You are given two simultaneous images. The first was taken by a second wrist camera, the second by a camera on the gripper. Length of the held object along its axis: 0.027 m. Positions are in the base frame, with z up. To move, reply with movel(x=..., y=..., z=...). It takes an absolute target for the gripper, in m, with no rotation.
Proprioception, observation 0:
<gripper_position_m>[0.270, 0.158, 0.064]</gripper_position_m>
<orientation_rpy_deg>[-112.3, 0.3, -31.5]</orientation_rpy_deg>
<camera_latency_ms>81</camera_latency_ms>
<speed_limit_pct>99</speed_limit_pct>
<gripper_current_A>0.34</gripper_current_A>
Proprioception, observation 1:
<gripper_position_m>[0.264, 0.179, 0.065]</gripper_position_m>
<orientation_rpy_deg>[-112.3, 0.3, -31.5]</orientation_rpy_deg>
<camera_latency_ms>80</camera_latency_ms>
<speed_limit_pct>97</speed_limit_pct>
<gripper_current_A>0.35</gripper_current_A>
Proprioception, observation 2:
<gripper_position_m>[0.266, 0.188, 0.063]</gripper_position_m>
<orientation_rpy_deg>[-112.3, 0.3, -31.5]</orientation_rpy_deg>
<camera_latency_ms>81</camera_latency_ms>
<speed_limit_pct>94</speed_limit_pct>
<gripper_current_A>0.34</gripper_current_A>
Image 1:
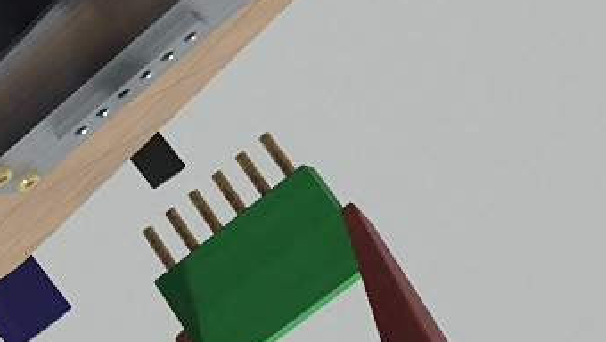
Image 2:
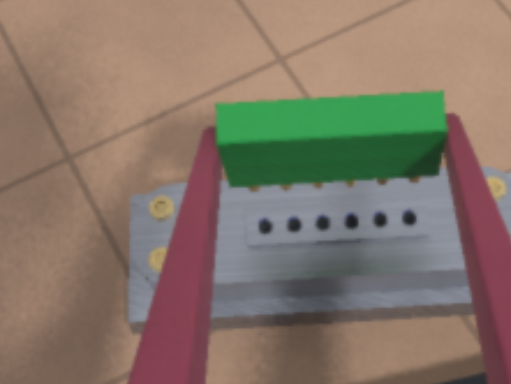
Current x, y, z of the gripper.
[0.266, 0.188, 0.063]
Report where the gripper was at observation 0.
[0.270, 0.158, 0.064]
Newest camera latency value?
81 ms
